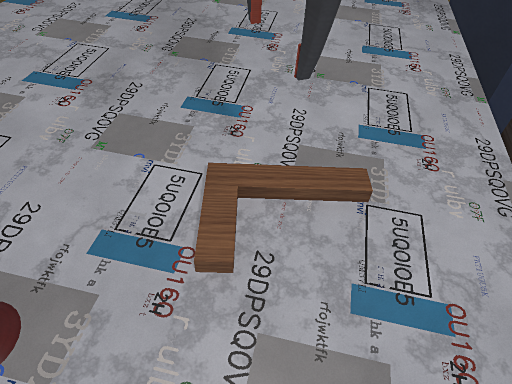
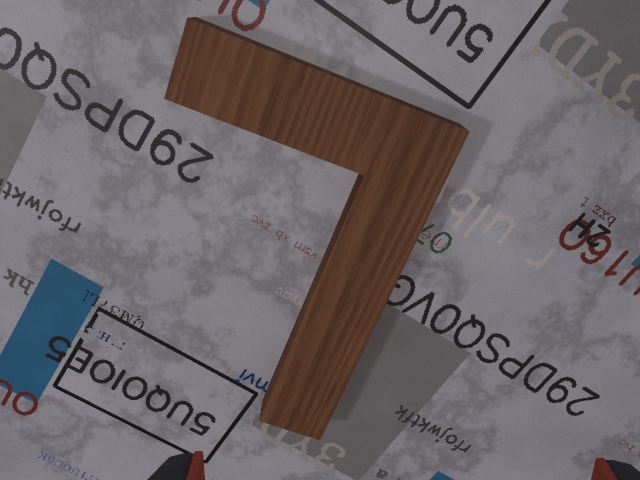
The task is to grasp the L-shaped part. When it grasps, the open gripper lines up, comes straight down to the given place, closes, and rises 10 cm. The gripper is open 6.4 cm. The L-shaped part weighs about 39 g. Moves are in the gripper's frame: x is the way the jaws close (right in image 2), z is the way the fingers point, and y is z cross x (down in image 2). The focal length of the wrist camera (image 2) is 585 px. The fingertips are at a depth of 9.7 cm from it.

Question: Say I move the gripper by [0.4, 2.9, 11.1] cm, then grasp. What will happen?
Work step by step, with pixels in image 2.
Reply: Open fingertips: [278, 307] and [456, 310]
Their height above the table: 0.8 cm
Way in: clear.
The fingers overlap it by 0.5 cm from their tips.
Width at the pads: 2.6 cm
Once gripped, the pads press on it about 15° from head-on.
Weight: about 39 g
Center of mass: [330, 224], 3.2 cm horizontally from the middle of where it's gripped
The pads can hold that.
Answer: It's held firmly, and lifts cleanly.

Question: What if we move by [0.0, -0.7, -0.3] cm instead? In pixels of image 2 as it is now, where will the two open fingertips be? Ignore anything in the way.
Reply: [197, 447] and [608, 454]

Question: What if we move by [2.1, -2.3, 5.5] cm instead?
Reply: [332, 223] and [600, 228]

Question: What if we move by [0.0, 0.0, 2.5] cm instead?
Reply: [227, 377] and [539, 382]

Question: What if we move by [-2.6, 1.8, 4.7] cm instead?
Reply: [143, 383] and [396, 387]

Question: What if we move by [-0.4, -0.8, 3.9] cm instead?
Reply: [219, 310] and [508, 315]
